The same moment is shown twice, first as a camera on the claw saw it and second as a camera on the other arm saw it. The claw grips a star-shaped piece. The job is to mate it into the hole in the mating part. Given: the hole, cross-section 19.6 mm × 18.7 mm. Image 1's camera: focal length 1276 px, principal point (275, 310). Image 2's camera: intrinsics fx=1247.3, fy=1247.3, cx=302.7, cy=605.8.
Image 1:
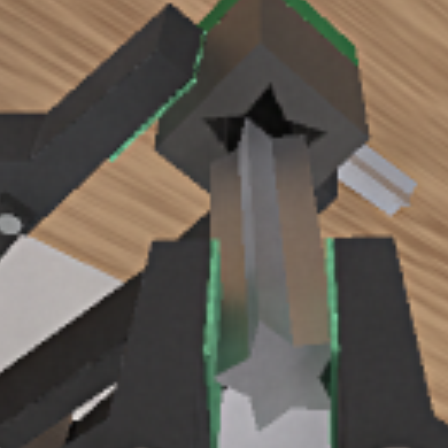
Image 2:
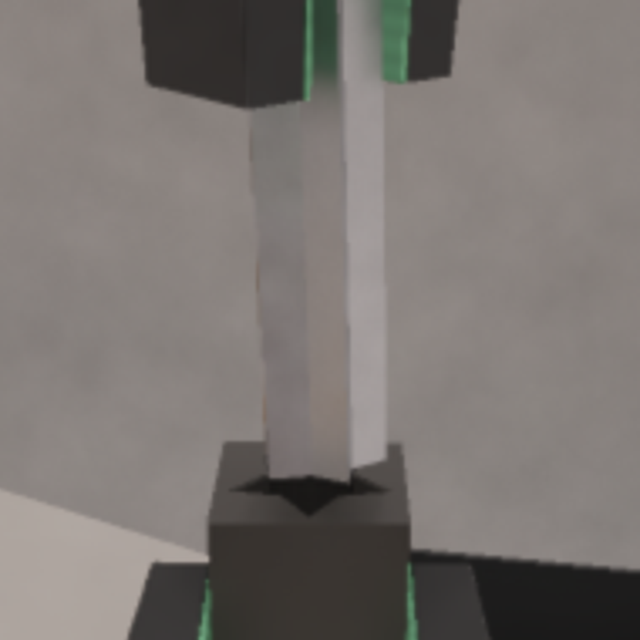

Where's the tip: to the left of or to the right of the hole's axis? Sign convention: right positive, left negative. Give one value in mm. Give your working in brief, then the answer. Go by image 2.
Tip at (320, 463), hole at (310, 480)
Gap along the axis ≈ 2.9 mm
Pushed straight in, it lands at (320, 484)
Its miss has a component of 9.7 px right
Scale that way ≈ 7.89 px/mm
Offset = 9.7 / 7.89 = 1.2 mm
Answer: 1.2
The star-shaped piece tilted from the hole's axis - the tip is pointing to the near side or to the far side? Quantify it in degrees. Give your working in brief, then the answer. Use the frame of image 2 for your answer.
If it were straight, the star-shaped piece would be seen about 67° from end-on
It's seen about 72° from end-on
Its rear end leans 72 - 67 = 5° to the far side, so its tip points to the near side
Answer: 5° to the near side
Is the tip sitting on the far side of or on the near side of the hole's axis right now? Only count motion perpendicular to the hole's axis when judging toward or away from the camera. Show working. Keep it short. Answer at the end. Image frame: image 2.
Image 2: tip at (320, 463), hole at (310, 480)
Image 1: tip at (261, 163), hole at (261, 144)
Let g be the gap along the axis, d the offset away from image 2's camera, and s the offset to the right in image 2
s ≈ 1.2 mm
In image 2 it looks 2.1 mm out along the axis: 0.91 g + 0.41 d = 2.1
In image 1 it looks 3.0 mm out along the axis: 0.46 g - 0.66 d + 0.6 s = 3.0
Solving: g = 2.9 mm, d = -1.4 mm
Answer: Near side
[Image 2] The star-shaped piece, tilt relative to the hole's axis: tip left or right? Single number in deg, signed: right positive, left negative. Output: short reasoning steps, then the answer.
Tip at (320, 463)
30 mm back along its center line: (312, 214)
If it were straight, that would be at (321, 217)
The difference has a component of 8.8 px left
At about 8.77 px/mm, that's 8.8 / 8.77 = 1.0 mm
Its rear end leans asin(1.0 / 30) = 2° that way, so its tip points right
Answer: 2
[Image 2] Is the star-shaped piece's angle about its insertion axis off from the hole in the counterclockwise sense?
Yes.
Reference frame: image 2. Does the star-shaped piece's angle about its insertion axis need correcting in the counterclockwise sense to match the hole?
No.
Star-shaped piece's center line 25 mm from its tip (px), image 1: (267, 232)
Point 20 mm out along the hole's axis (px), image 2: (310, 326)
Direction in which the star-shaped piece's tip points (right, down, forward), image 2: [0.04, 0.91, 0.42]
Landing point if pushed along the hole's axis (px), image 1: (261, 154)
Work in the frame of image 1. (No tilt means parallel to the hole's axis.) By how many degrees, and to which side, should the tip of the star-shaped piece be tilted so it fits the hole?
2° to the right
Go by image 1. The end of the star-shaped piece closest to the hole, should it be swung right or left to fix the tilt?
It should be swung right.
